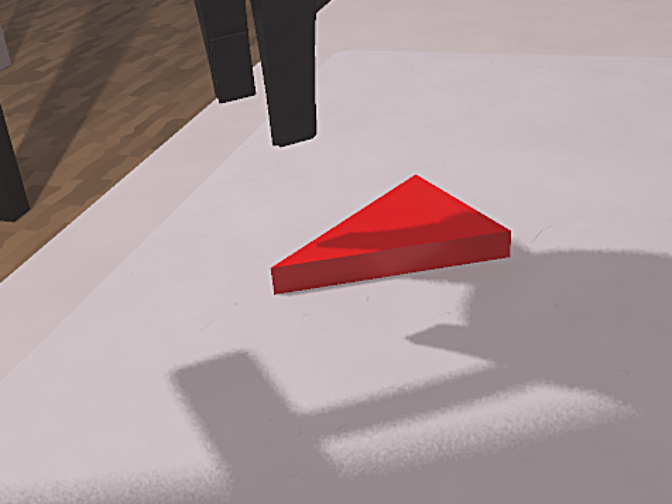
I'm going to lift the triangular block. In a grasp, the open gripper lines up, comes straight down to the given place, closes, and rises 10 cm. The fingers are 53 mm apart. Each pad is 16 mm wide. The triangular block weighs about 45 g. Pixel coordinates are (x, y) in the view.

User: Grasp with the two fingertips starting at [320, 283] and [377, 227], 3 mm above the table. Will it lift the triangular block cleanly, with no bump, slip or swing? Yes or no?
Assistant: No
